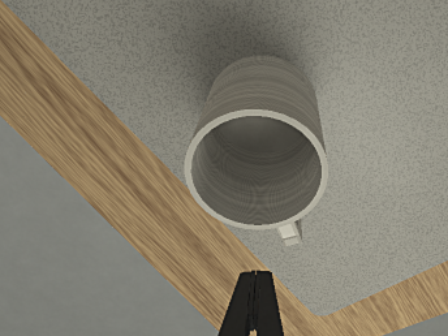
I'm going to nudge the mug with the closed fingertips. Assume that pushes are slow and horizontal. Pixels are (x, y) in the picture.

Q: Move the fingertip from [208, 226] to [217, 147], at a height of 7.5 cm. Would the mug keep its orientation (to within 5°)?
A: No
